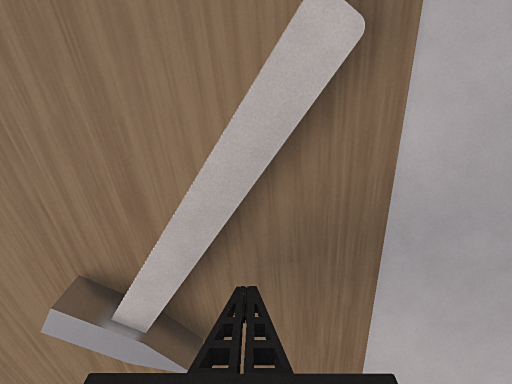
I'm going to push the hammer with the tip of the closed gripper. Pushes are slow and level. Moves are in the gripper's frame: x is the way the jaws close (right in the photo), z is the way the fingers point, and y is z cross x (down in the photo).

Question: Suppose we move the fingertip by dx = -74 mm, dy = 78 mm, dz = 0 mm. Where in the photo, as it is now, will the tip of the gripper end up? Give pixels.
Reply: [146, 369]

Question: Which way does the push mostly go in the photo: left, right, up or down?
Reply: left

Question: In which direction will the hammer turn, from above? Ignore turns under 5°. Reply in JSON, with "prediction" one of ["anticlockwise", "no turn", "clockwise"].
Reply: {"prediction": "clockwise"}
